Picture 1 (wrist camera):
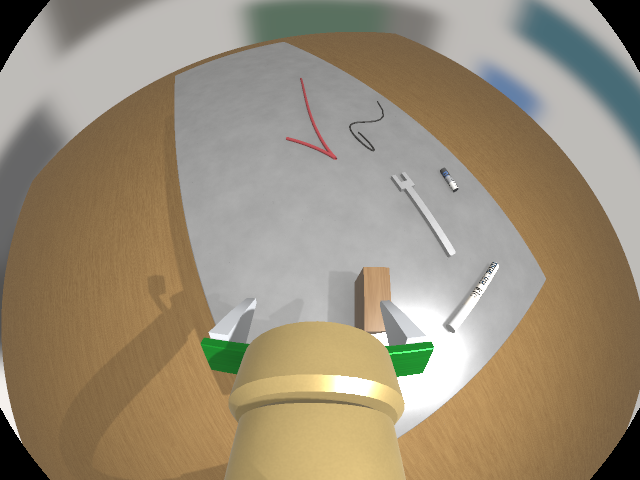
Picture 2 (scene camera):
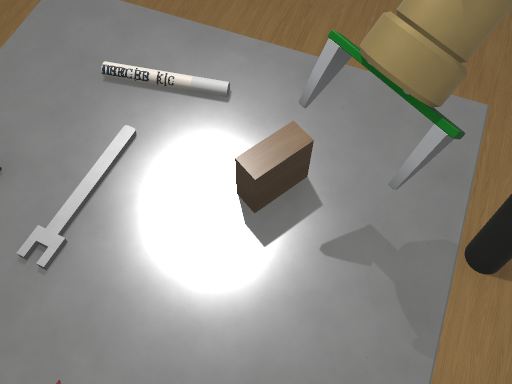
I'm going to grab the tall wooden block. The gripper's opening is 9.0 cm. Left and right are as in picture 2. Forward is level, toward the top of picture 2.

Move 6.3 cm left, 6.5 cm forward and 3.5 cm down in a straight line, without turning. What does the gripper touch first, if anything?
Nothing
